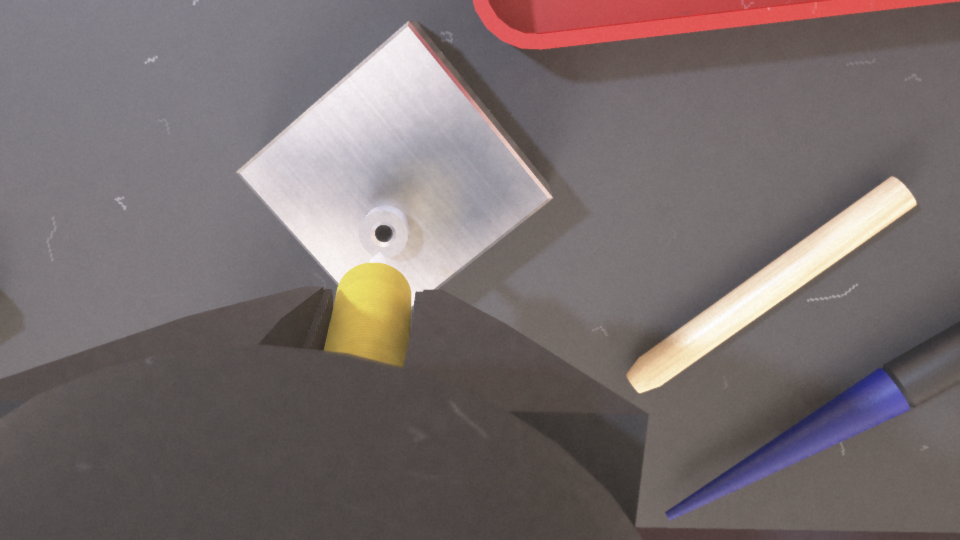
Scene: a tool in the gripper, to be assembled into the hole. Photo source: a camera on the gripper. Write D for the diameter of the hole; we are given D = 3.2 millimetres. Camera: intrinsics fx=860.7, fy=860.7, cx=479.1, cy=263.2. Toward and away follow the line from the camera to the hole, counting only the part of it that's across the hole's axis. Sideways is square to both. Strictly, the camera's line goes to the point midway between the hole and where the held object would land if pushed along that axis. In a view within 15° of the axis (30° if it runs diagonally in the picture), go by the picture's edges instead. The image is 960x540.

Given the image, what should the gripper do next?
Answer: Tilt the tool's rear end 8 deg left and 6 deg toward the camera, pivoting on its leading end. Move the tool 1.0 mm left. Then slide it straight in.
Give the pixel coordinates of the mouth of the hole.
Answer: (383, 234)
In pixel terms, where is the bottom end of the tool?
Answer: (379, 253)
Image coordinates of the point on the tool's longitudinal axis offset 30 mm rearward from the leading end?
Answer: (368, 344)
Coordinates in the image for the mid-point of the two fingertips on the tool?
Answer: (374, 318)
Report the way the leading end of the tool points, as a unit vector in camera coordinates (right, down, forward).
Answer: [-0.05, -0.42, 0.91]
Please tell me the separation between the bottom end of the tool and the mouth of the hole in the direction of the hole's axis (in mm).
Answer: 10.5 mm
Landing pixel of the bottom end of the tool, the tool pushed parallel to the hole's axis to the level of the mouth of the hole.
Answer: (387, 238)
